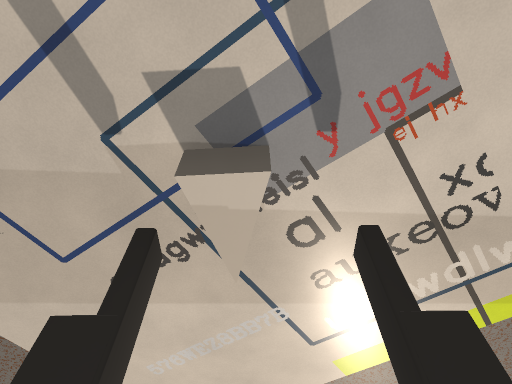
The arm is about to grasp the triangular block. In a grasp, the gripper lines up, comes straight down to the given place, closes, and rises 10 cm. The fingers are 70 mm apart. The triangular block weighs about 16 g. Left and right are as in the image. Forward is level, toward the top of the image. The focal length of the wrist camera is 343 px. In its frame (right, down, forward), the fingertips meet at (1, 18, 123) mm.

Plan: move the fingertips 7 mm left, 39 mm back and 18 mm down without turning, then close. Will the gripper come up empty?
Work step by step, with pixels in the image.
Open fingertips: (167, 282) and (318, 280)
Their height above the table: 9 mm
Way in: clear.
Between the pads: nothing. They close 3 mm to the side of it.
Answer: Yes

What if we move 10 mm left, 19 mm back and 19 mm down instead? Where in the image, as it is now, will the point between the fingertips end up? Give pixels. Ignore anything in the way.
(234, 245)

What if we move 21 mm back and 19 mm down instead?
(257, 249)

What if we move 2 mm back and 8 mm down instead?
(257, 231)

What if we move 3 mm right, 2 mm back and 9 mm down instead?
(264, 230)
